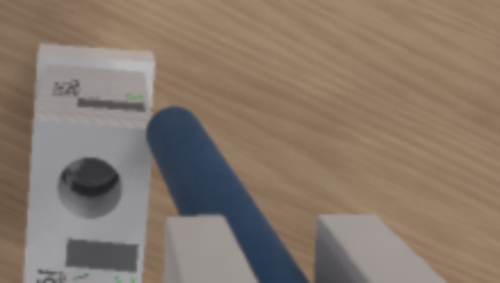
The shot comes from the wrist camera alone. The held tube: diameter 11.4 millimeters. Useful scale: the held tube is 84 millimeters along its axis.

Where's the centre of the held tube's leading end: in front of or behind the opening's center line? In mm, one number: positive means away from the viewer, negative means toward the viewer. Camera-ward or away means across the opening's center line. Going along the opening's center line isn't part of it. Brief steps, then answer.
Tip at [173, 133], opening at [89, 188]
Gap along the axis ≈ 0.7 mm
Pushed straight in, it lands at [173, 132]
Its miss has a component of 49.6 px toward the viewer
Scale that way ≈ 4.69 px/mm
Offset = 49.6 / 4.69 = 10.6 mm
Answer: -10.6
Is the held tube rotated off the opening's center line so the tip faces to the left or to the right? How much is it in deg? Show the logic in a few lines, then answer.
Tip at [173, 133]
30 mm back along its center line: [203, 186]
If it were straight, that would be at [187, 191]
The difference has a component of 15.9 px to the right
At about 6.0 px/mm, that's 15.9 / 6.0 = 2.6 mm
Its tail end leans asin(2.6 / 30) = 5° that way, so its tip points to the left
Answer: Left, 5°
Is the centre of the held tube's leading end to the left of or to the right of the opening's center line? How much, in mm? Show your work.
Tip at [173, 133], opening at [89, 188]
Gap along the axis ≈ 0.7 mm
Pushed straight in, it lands at [173, 132]
Its miss has a component of 88.3 px to the right
Scale that way ≈ 4.94 px/mm
Offset = 88.3 / 4.94 = 17.9 mm
Answer: Right, 17.9 mm
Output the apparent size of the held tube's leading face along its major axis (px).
57 px
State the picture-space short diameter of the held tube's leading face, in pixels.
54 px
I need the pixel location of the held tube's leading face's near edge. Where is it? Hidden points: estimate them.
[171, 106]
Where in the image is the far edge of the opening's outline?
[92, 218]
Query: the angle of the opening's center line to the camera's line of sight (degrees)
22°
